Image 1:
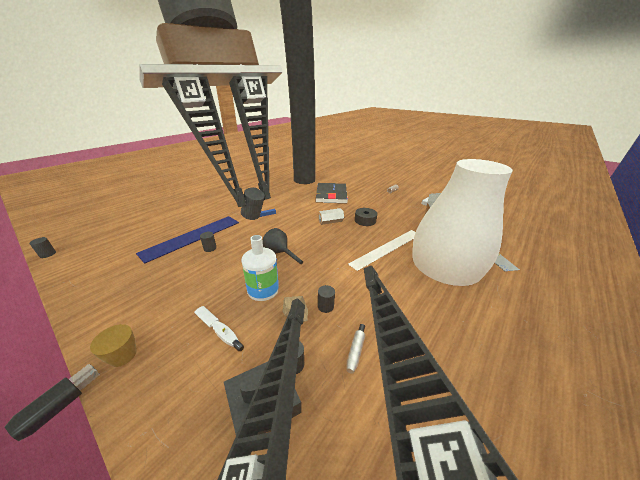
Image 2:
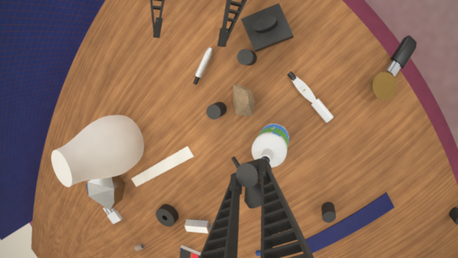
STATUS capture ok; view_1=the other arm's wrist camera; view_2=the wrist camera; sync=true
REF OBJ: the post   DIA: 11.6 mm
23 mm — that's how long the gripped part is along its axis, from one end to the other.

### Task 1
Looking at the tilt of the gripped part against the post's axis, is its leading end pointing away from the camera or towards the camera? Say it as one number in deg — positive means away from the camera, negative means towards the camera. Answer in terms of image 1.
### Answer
14.1

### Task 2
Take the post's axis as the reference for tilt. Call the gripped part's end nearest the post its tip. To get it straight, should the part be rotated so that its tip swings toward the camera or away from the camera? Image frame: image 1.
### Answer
Toward the camera

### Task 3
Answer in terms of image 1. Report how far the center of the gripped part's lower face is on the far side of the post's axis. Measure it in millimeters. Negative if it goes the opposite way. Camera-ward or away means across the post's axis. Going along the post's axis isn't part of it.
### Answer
-4.5

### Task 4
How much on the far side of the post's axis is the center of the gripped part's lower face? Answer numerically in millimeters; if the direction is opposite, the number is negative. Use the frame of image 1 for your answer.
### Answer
-4.5

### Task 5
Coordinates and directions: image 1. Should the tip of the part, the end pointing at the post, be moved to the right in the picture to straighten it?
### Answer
Yes

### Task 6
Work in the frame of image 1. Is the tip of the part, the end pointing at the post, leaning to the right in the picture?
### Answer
No
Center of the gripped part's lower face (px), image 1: [250, 213]
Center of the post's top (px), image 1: [256, 237]
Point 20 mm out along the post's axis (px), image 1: [253, 220]
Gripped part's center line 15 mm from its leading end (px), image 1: [253, 201]
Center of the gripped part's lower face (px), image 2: [261, 169]
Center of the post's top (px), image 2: [265, 160]
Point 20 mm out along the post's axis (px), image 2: [261, 169]
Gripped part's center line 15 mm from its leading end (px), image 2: [252, 173]
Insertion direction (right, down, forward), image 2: [0.30, -0.25, 0.92]
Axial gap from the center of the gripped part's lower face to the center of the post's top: 30.3 mm
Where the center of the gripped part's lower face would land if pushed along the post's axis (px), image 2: [267, 156]
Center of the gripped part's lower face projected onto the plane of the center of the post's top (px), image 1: [254, 240]

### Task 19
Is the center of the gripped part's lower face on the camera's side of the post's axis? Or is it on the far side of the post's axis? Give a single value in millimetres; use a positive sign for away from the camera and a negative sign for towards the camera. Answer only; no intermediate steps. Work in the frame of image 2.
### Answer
-5.1

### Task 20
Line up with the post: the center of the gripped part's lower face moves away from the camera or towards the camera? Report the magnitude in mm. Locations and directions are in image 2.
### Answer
5.1 mm away
